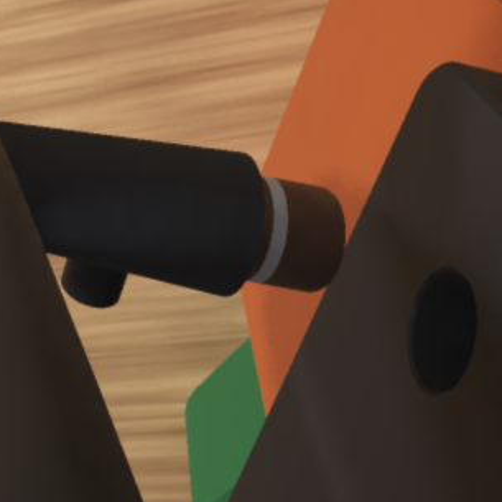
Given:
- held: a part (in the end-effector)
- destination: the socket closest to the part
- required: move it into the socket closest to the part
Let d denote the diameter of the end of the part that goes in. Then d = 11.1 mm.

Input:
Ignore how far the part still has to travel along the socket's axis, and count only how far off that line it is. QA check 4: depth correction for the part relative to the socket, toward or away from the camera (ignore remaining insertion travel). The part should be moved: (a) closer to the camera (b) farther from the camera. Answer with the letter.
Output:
a

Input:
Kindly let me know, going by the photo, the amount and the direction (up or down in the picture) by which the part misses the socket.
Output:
Up, 6 mm

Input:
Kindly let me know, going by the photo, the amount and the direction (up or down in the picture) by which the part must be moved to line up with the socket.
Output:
Down, 6 mm

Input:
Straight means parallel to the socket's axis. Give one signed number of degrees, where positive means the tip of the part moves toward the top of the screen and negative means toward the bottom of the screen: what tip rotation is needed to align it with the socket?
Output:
-4

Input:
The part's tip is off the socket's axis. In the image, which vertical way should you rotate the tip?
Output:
Down

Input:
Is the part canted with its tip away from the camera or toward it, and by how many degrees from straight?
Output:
Tip away from the camera, 9°

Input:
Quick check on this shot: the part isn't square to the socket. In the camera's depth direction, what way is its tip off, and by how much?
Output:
Away from the camera, 9°

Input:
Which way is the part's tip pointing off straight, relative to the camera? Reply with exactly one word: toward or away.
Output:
away
